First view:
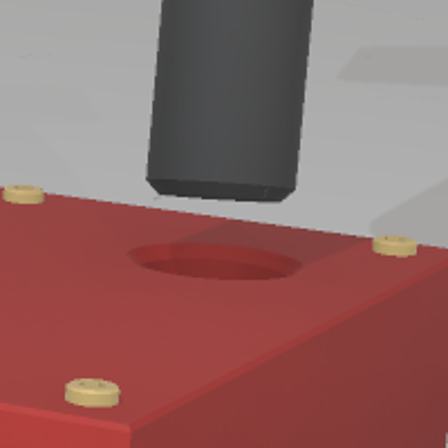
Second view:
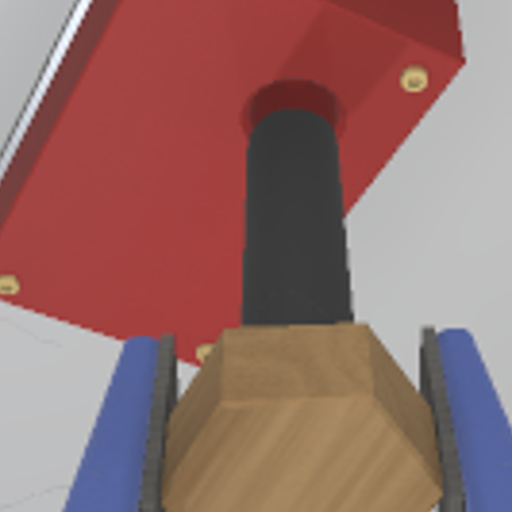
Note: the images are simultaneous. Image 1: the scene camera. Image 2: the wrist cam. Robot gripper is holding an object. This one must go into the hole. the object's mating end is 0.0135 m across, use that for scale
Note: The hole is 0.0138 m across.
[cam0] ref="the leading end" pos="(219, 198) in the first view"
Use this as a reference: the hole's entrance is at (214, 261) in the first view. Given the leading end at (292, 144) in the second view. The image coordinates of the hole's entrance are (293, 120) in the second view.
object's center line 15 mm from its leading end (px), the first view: (234, 31)
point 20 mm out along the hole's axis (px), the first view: (235, 41)
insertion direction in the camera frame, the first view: [-0.03, 0.95, 0.31]
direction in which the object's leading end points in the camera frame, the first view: [-0.07, 0.99, 0.11]
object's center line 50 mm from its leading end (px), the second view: (298, 352)
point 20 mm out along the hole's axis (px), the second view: (292, 210)
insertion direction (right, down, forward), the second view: [0.01, -0.68, 0.73]
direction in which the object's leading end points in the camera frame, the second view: [-0.01, -0.51, 0.86]
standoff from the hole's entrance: 6 mm
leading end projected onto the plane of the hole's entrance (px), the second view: (293, 119)
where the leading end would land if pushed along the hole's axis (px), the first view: (213, 260)

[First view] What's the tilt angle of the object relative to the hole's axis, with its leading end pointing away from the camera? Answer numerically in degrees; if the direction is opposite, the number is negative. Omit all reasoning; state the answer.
-11.9

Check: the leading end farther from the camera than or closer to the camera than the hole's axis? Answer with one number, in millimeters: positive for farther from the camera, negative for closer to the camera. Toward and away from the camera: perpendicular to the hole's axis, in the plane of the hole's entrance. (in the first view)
0

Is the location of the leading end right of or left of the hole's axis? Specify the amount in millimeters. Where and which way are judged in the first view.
0 mm

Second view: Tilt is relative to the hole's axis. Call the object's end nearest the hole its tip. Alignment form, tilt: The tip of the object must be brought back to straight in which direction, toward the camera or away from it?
The tip must be brought back 11.9° toward the camera.

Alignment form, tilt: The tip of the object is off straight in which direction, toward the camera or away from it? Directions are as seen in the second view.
The tip is off straight by 11.9° away from the camera.
